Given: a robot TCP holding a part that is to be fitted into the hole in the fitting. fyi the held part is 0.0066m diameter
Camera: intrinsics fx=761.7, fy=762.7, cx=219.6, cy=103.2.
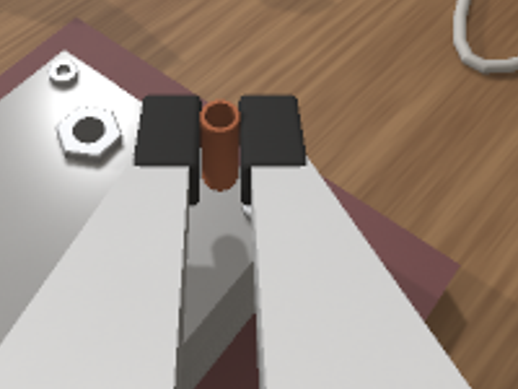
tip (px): (220, 175)
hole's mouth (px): (88, 130)
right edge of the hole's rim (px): (105, 129)
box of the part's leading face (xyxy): [202, 160, 237, 191]
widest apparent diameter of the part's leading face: 35 px
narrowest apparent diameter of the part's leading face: 30 px
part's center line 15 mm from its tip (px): (220, 130)
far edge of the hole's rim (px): (89, 116)
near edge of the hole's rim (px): (88, 143)
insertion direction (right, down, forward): [-0.05, 0.62, 0.78]
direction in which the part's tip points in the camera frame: [0.00, 0.59, 0.81]
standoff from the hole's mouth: 8.7 mm
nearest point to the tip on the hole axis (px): (85, 103)
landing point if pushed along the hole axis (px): (217, 200)
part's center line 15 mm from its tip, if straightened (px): (224, 127)

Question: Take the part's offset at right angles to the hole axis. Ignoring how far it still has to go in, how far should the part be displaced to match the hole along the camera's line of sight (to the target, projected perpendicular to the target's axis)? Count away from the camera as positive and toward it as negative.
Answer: +18.1 mm

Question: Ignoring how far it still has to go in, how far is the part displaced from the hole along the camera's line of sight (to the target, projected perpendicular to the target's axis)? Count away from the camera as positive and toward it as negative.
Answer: -18.1 mm

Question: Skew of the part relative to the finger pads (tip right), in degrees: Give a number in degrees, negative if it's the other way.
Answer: 0

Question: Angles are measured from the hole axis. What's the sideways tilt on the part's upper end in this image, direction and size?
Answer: Left, 3°

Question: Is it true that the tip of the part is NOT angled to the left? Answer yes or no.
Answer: yes

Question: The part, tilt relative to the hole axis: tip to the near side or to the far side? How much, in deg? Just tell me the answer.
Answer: far side, 2°

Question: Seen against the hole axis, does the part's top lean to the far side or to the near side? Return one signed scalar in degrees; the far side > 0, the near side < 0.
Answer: -2
